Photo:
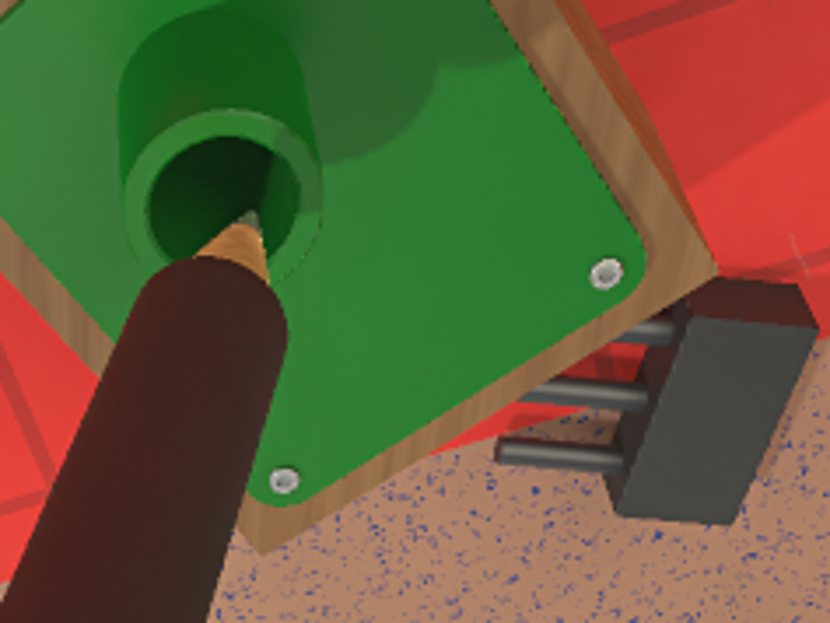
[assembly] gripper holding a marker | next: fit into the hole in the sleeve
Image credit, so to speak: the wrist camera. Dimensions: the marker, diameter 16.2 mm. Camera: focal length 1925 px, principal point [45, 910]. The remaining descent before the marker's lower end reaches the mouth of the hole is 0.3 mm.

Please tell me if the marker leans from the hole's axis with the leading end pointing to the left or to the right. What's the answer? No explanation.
right
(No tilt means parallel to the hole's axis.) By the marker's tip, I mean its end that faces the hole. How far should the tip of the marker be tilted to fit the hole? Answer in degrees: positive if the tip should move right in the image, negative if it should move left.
-11°
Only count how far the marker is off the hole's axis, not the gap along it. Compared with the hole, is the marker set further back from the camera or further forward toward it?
Further back
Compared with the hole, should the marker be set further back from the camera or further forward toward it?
Further forward
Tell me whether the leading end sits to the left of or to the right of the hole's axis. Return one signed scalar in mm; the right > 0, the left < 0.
2.9
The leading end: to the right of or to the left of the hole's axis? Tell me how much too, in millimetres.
right, 2.9 mm
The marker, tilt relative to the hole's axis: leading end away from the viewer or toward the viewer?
away
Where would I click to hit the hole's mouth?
[223, 210]
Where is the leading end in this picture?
[250, 219]
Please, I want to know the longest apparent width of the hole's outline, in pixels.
151 px
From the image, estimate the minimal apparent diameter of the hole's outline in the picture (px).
137 px
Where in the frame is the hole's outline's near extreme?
[214, 140]
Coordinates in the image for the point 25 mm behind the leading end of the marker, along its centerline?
[215, 314]
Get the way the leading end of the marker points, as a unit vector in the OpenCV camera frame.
[0.22, -0.65, 0.72]
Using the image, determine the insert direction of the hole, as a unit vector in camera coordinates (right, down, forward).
[0.00, -0.74, 0.67]
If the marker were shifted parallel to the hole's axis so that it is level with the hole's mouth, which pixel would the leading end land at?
[250, 217]
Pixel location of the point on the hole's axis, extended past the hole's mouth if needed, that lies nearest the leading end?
[223, 212]
